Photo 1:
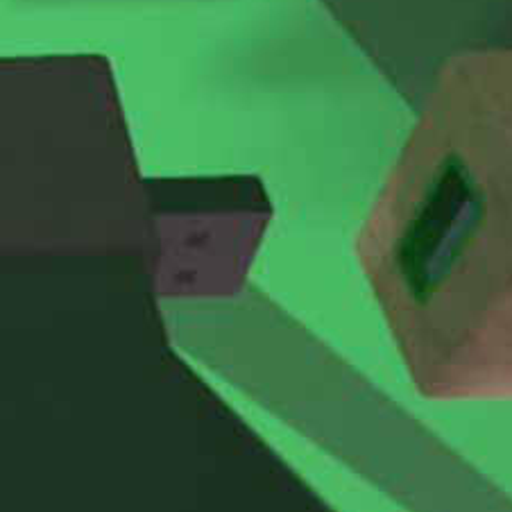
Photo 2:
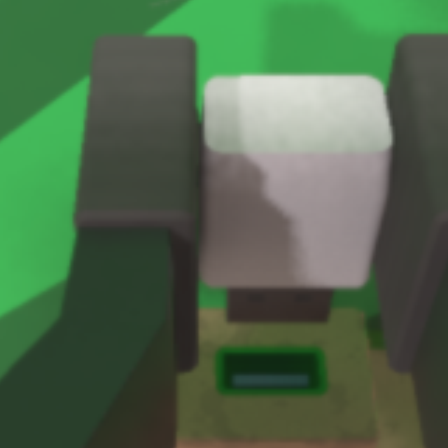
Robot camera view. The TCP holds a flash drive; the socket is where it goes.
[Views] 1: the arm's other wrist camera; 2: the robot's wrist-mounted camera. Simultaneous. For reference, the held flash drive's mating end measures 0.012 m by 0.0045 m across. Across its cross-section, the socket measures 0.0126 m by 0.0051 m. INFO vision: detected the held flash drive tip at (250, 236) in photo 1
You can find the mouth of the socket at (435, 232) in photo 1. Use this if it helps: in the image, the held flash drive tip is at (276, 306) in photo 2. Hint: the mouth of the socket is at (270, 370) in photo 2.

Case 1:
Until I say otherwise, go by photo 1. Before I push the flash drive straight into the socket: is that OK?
Yes. It's lined up and straight, so slide it straight in.
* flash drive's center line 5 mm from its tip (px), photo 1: (192, 238)
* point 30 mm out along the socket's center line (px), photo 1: (89, 241)
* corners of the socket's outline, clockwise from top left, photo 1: (452, 160), (479, 206), (419, 298), (398, 254)
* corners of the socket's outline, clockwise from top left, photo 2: (222, 352), (317, 352), (321, 389), (222, 389)
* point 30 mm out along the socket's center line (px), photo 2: (283, 238)
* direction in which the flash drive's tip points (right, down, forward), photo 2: [0.02, 0.68, 0.73]
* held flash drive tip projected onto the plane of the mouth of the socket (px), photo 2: (270, 369)
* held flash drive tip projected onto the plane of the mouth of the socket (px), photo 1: (434, 232)

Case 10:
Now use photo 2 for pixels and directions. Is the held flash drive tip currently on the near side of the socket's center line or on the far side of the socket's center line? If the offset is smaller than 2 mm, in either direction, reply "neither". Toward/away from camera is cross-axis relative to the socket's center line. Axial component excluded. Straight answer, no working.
neither

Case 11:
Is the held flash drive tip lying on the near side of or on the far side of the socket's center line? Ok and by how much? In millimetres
far side, 0.1 mm
